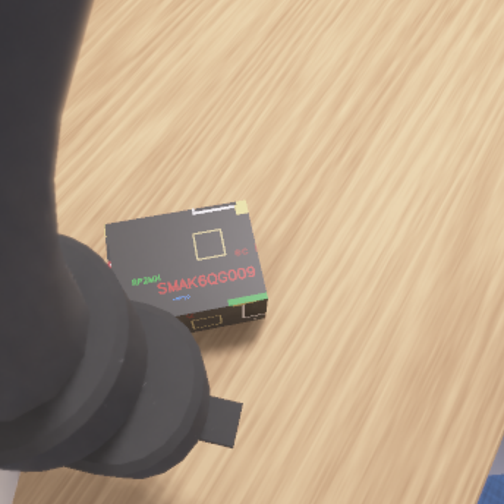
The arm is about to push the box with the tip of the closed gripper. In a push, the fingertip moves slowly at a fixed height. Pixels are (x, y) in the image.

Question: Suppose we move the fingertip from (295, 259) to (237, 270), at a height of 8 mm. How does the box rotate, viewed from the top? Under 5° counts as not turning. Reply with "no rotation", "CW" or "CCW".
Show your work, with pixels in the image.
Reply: In the image, it goes mostly left.
The center of mass is at (186, 272). Projected to the push's height, it's at (188, 279).
The push's line passes through the center of mass.
Pushing left, through the center of mass, slides it with almost no turn.
Answer: no rotation
